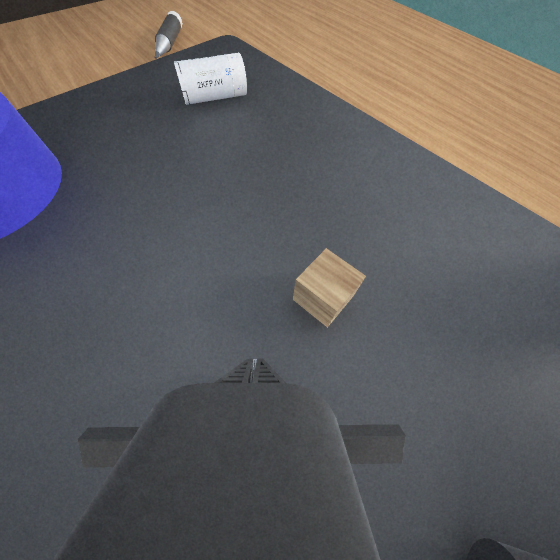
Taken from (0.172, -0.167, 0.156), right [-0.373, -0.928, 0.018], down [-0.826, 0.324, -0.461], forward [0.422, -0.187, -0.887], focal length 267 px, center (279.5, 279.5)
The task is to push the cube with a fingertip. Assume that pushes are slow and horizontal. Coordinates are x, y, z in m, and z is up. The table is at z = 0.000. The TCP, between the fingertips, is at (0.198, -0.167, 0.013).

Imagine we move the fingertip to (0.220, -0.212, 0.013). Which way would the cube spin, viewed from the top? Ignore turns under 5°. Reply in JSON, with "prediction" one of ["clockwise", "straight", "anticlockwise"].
{"prediction": "straight"}

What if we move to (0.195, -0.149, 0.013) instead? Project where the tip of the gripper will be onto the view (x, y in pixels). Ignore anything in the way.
(223, 387)

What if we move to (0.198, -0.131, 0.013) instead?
(186, 395)

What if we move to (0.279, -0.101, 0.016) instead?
(103, 276)
